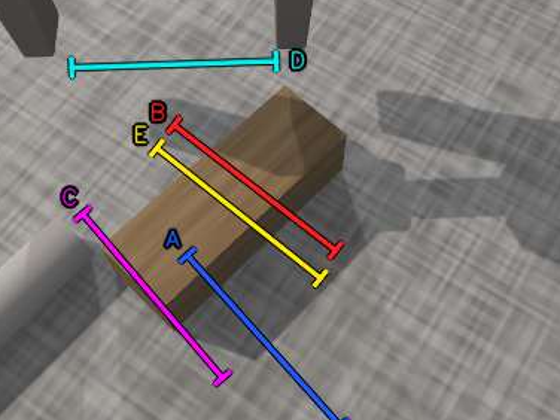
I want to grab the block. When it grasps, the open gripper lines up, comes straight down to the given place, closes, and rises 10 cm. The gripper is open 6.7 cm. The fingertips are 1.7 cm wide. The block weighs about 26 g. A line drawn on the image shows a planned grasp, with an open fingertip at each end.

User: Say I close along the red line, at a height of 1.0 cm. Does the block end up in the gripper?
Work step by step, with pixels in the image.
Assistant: Open fingertips: [174, 125] and [335, 250]
Way in: clear.
The fingers overlap it by 1.2 cm from their tips.
Width at the pads: 2.5 cm
Once gripped, the pads press on it head-on.
Weight: about 26 g
Center of mass: [231, 204], 0.9 cm horizontally from the middle of where it's gripped
The pads can hold that.
Answer: Yes.
